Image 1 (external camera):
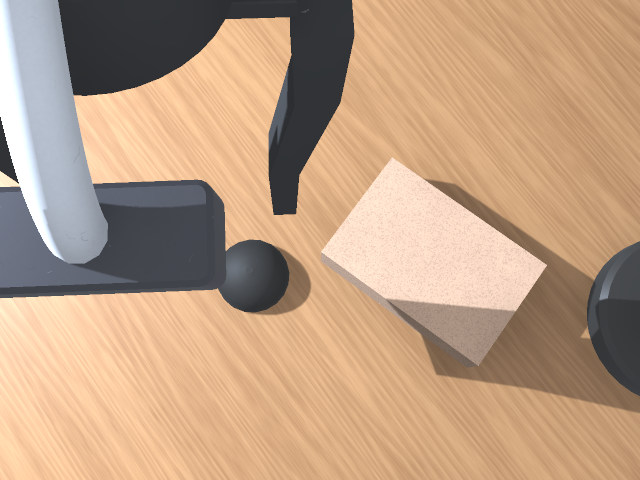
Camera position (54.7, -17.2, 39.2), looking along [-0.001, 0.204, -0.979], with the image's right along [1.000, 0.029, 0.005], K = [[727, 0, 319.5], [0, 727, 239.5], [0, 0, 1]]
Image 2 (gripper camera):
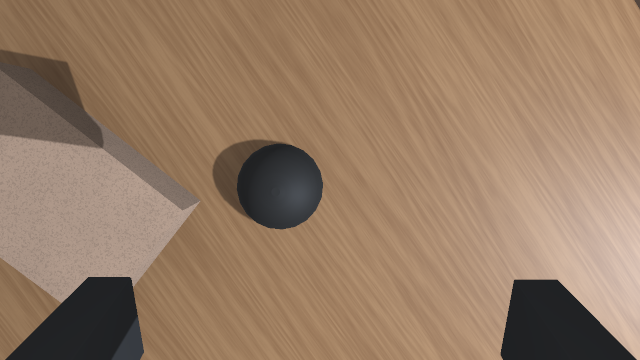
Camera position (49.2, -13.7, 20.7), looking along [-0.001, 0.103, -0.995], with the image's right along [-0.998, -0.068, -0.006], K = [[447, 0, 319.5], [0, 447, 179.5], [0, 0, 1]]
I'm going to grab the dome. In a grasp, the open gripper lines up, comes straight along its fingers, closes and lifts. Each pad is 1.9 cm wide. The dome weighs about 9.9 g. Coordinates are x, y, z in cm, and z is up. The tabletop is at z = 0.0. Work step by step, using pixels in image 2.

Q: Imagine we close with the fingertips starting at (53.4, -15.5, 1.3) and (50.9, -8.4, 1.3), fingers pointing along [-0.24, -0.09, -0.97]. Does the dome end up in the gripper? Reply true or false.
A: Open fingertips: (226, 83) and (275, 251)
Their height above the table: 1.3 cm
Way in: clear.
The fingers overlap it by 0.5 cm from their tips.
They meet a corner or a slope.
That's too steep for friction to hold.
Answer: false
